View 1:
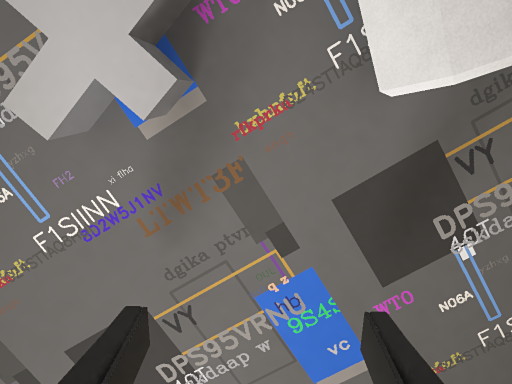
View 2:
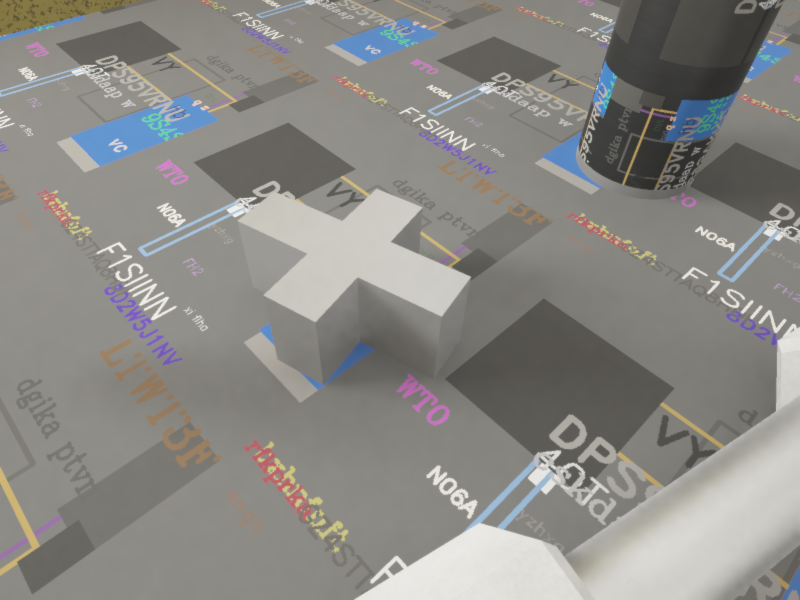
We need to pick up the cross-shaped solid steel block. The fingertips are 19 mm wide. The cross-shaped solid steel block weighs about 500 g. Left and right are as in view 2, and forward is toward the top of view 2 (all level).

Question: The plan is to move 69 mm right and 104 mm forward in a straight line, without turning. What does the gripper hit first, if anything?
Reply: The cross-shaped solid steel block
